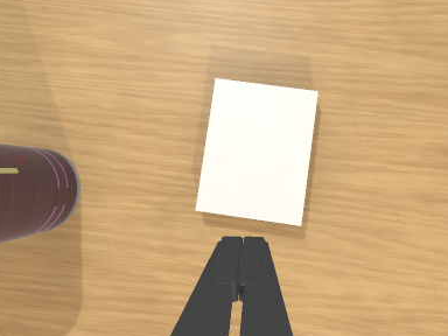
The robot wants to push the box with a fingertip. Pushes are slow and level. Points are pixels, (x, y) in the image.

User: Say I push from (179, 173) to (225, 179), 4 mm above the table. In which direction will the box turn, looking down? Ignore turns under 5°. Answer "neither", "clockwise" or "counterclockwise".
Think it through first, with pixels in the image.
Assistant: In the image, it goes mostly right.
The center of mass is at (257, 151).
The push's line passes below the center of mass.
Pushing right, below the center of mass, turns it counterclockwise.
Answer: counterclockwise
